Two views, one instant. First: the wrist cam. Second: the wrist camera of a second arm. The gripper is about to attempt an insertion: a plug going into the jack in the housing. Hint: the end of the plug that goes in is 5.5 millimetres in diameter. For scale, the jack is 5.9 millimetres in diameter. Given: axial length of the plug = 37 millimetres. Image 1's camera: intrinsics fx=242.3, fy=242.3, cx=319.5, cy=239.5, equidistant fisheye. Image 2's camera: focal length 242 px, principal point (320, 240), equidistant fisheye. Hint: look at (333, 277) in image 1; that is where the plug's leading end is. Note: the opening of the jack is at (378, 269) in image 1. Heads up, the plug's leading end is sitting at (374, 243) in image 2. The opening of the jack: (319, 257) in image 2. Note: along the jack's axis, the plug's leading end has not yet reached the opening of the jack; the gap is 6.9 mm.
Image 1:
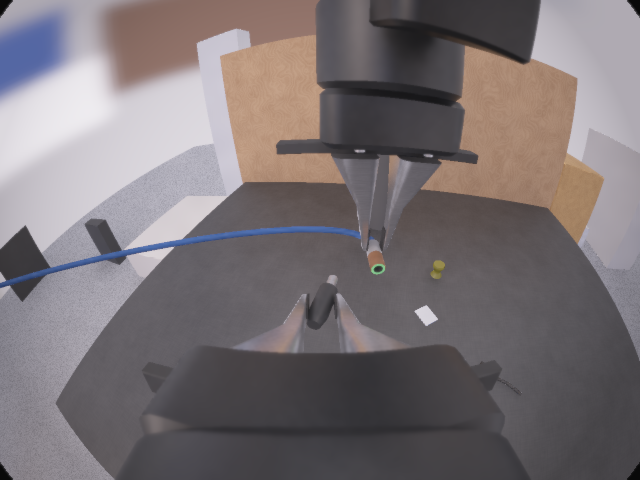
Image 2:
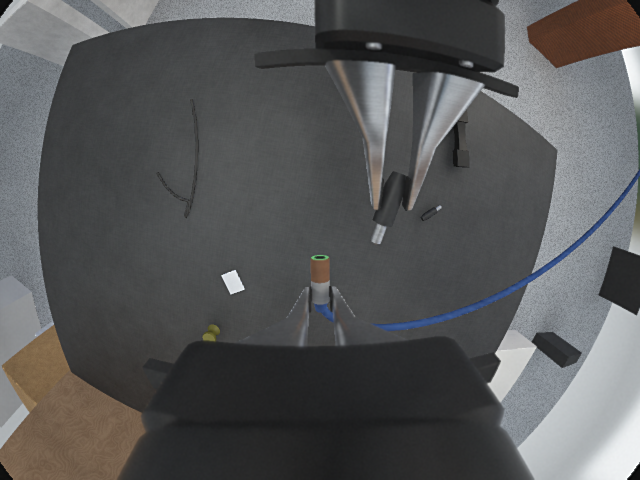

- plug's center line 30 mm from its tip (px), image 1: (317, 315)
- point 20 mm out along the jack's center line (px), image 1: (384, 293)
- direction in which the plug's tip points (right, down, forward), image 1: [0.30, -0.50, 0.81]
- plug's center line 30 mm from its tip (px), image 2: (395, 186)
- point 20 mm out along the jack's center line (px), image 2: (319, 217)
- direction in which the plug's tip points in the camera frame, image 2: [-0.28, 0.91, 0.29]
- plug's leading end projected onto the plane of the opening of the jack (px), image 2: (374, 256)
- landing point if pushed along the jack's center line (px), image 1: (333, 269)
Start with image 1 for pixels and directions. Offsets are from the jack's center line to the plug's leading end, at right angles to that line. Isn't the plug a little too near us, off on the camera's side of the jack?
Yes
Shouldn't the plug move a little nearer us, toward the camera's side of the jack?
No
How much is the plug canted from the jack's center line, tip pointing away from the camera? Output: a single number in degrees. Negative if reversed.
9
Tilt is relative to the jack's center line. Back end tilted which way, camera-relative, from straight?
Toward the camera.
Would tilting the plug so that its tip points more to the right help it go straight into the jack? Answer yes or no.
no
